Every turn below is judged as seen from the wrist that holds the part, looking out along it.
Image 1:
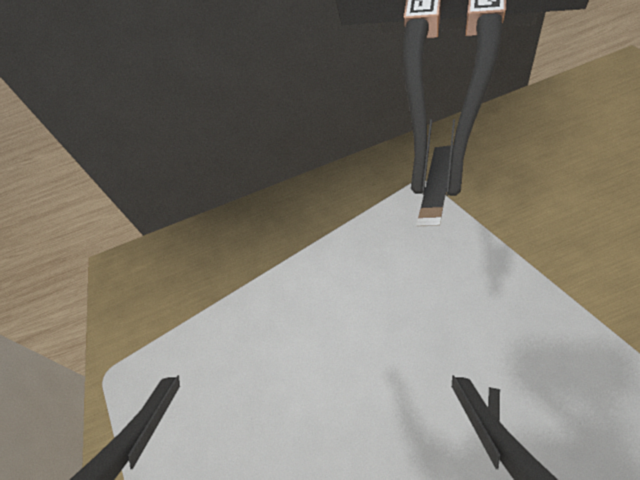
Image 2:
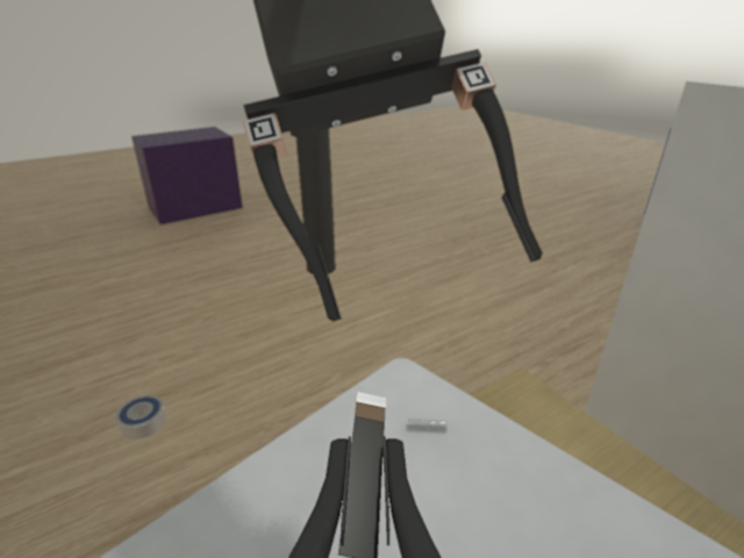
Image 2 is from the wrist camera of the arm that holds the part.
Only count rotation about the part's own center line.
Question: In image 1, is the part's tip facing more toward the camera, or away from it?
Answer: toward
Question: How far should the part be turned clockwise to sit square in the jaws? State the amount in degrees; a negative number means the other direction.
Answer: -13
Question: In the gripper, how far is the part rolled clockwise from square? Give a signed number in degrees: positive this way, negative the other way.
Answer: 13
